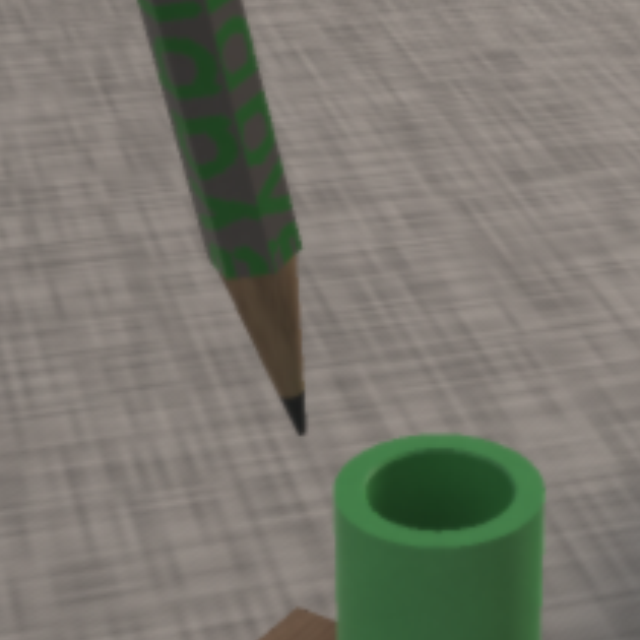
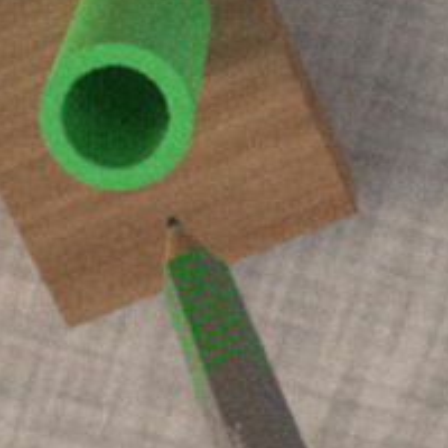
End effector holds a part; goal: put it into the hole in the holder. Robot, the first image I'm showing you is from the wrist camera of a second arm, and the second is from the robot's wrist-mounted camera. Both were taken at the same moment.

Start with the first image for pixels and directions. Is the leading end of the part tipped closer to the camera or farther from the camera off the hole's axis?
farther
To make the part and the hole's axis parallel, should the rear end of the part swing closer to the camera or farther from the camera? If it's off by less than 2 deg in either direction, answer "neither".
farther
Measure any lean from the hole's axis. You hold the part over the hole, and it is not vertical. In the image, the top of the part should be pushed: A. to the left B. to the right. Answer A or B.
B
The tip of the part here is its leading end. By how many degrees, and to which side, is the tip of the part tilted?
10° to the right
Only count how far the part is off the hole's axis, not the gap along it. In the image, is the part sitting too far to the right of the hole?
No
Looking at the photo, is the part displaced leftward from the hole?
Yes
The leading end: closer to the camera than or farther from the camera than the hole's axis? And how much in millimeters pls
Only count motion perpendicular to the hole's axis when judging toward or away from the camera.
farther, 6.7 mm
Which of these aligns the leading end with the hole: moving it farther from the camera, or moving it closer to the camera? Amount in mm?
closer, 6.7 mm
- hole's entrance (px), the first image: (439, 488)
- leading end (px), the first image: (301, 432)
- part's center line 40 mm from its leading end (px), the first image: (194, 18)
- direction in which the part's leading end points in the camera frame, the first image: [0.15, 0.83, 0.54]
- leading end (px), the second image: (171, 218)
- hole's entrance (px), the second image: (115, 117)
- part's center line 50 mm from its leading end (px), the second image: (243, 406)
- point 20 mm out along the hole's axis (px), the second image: (99, 174)
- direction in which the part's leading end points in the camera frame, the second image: [-0.17, -0.35, 0.92]
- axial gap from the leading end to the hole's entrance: 1.7 mm
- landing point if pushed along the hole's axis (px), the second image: (172, 213)
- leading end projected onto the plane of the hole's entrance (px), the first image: (302, 449)
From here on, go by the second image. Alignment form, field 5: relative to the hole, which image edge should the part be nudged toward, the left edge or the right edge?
Left edge
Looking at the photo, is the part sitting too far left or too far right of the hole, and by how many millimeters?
Too far right, 8.9 mm
